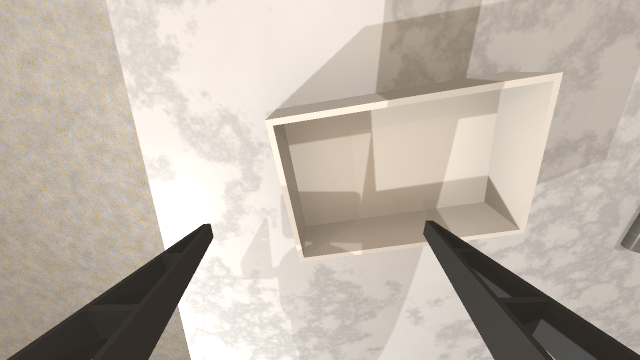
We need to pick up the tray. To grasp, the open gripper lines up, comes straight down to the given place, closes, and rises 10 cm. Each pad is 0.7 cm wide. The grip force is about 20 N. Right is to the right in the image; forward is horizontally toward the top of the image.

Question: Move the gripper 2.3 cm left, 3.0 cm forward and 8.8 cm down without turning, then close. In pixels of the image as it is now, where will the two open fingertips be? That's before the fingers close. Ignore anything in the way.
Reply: (221, 122) and (350, 121)

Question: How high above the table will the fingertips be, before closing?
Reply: 1.8 cm

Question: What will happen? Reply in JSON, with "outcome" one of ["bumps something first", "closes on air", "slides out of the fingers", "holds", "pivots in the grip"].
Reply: {"outcome": "holds"}
